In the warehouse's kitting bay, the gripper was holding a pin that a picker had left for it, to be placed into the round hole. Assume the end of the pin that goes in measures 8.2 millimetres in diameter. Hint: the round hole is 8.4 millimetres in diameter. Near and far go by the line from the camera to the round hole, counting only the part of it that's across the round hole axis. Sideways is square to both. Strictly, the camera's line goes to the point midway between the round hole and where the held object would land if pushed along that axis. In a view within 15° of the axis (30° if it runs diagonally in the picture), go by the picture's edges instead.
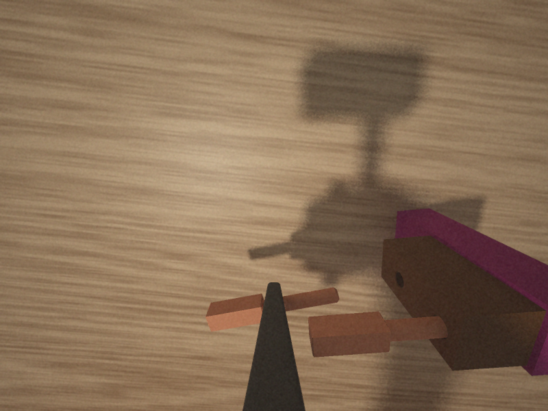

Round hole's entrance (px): (399, 279)
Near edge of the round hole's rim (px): (402, 279)
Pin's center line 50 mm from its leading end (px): (252, 309)
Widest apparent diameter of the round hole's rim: 16 px
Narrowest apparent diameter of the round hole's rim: 7 px
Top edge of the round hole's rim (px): (397, 272)
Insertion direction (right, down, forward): [1.00, -0.09, -0.03]
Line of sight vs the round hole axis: 65°
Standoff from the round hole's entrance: 35.7 mm
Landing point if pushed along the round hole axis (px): (401, 289)
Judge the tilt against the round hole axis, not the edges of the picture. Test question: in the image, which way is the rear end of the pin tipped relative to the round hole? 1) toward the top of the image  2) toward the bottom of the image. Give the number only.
2
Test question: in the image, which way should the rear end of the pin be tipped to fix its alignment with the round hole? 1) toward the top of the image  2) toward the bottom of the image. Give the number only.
1
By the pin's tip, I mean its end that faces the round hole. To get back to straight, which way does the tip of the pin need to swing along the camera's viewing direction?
Away from the camera
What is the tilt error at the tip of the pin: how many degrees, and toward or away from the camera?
4° toward the camera
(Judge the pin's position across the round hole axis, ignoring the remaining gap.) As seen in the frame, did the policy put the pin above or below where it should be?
Below
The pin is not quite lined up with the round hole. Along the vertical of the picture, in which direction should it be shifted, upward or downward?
Upward
